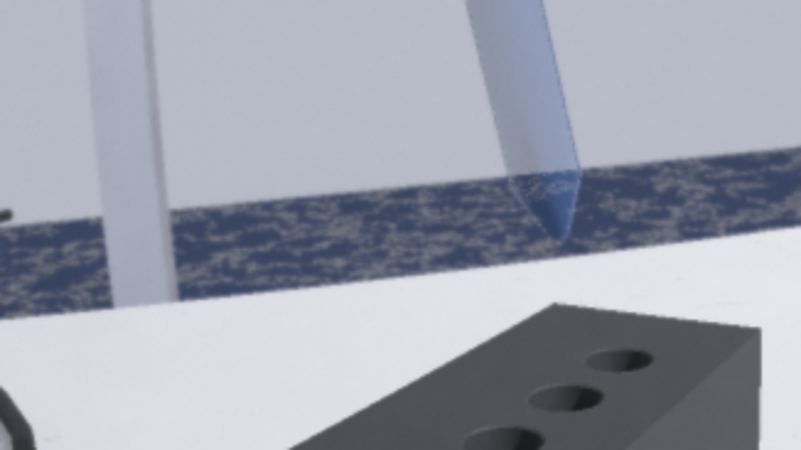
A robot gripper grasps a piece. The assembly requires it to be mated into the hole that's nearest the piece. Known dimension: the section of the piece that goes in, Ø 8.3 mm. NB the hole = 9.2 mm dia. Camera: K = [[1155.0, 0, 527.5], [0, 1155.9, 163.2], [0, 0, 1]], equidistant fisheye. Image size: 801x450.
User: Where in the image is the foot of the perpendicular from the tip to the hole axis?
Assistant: (559, 235)
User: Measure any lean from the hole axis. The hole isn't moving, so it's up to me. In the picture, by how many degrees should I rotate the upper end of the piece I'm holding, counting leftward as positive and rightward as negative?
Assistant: -10°
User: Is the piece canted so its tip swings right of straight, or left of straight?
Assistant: Right
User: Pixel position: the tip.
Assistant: (559, 237)
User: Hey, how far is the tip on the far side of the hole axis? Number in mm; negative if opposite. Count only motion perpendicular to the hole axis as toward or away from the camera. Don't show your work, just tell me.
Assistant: -1
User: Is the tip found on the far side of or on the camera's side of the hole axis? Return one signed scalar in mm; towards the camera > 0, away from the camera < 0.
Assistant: +1
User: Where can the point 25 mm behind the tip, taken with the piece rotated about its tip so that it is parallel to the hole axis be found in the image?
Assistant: (550, 25)
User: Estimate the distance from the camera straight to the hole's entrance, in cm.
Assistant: 14.4 cm
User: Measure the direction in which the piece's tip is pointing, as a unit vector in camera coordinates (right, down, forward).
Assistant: [0.22, 0.91, 0.36]
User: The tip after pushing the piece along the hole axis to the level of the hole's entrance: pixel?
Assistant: (565, 399)
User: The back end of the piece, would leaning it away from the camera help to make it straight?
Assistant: Yes
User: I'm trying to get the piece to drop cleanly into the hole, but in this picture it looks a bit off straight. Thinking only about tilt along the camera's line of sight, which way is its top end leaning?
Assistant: Toward the camera
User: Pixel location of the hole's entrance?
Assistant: (565, 397)
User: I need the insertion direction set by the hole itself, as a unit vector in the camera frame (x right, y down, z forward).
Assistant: [0.04, 0.98, 0.18]
